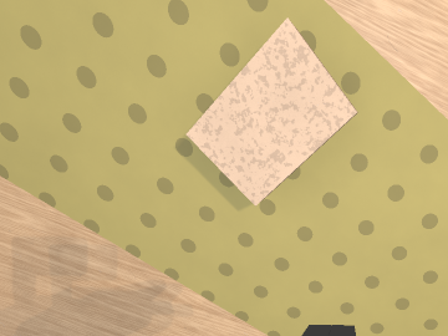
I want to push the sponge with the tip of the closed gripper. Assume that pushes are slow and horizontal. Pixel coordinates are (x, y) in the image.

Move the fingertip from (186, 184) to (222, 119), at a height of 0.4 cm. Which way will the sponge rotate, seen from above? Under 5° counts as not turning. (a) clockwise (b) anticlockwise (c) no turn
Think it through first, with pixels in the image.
In the image, it goes mostly up.
The center of mass is at (274, 123). Projected to the push's height, it's at (278, 122).
The push's line passes left of the center of mass.
Pushing up, left of the center of mass, turns it clockwise.
Answer: a
